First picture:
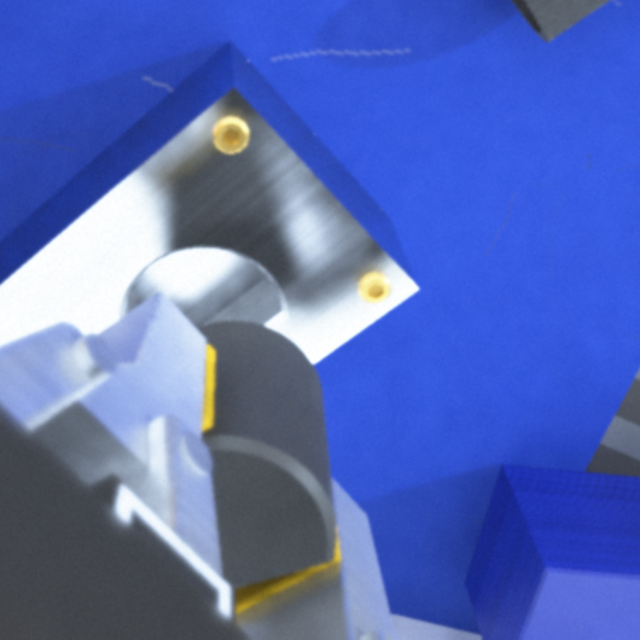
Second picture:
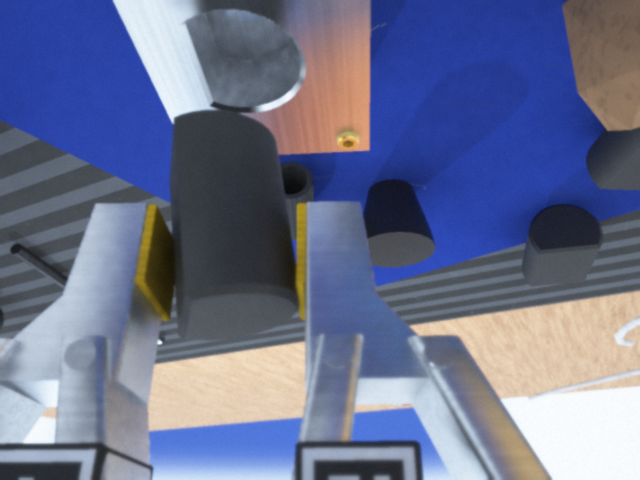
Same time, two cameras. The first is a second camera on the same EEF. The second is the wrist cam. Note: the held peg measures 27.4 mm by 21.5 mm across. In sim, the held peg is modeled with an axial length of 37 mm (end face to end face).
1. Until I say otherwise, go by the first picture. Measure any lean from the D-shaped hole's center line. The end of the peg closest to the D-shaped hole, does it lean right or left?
It leans right.

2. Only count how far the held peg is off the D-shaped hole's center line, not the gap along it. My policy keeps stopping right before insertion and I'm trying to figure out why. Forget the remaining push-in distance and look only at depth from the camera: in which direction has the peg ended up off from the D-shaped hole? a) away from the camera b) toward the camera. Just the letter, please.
a

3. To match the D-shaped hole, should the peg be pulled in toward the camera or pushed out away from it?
Pulled in

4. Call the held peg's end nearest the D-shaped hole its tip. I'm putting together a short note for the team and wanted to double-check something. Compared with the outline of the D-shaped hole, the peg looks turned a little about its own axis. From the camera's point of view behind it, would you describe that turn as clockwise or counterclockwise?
Clockwise

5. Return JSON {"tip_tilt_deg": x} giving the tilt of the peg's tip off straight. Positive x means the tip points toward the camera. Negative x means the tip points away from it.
{"tip_tilt_deg": -9}

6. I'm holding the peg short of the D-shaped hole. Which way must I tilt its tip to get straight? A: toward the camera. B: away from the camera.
A
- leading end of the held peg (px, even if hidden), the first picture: (235, 397)
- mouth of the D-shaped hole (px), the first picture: (203, 321)
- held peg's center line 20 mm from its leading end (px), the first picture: (230, 465)
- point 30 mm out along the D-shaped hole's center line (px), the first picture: (202, 430)
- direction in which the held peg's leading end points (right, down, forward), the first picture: [0.08, -0.30, 0.95]
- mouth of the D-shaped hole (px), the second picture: (236, 67)
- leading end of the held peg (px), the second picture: (210, 149)
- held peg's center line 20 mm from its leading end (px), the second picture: (218, 235)
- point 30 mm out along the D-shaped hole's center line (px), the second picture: (226, 183)
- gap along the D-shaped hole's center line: 1.96 cm
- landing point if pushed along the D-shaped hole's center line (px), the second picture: (218, 77)
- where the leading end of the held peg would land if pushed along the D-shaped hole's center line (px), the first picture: (233, 330)
